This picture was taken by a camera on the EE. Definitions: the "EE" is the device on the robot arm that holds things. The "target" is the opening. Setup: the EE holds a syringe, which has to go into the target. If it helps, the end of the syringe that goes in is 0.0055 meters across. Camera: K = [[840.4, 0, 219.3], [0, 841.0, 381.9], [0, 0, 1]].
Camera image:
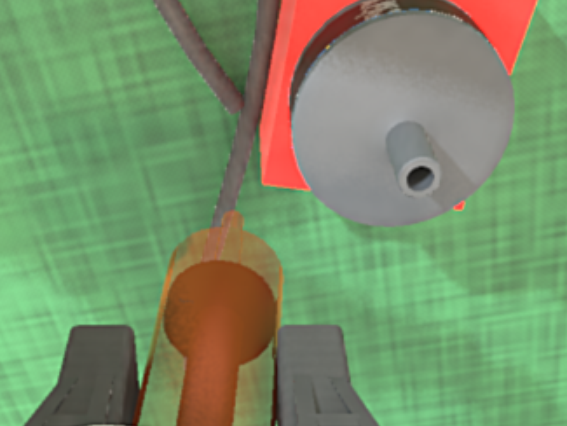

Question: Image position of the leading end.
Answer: (233, 219)
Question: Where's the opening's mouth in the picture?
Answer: (420, 178)
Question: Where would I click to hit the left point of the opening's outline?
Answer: (406, 181)
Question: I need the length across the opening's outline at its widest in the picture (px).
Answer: 29
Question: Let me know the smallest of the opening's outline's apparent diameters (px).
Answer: 24
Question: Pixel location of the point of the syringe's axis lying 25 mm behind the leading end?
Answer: (223, 288)
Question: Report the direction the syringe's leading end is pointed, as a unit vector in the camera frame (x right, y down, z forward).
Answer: [0.09, -0.67, 0.74]
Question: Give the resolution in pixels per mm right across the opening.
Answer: 4.9
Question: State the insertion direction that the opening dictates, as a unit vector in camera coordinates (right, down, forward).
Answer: [0.01, -0.64, 0.77]
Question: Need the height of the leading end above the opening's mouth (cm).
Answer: 0.46
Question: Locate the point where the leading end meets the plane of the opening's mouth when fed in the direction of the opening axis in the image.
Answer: (233, 208)
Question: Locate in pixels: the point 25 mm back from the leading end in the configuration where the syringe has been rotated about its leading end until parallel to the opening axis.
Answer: (233, 284)
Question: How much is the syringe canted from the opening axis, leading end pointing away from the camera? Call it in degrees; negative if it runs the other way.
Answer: -1
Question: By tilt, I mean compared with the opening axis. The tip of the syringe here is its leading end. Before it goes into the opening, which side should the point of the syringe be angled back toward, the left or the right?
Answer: It should be angled back toward the left.
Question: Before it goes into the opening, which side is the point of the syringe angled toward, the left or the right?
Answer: It's angled toward the right.
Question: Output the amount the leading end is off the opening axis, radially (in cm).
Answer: 4.03
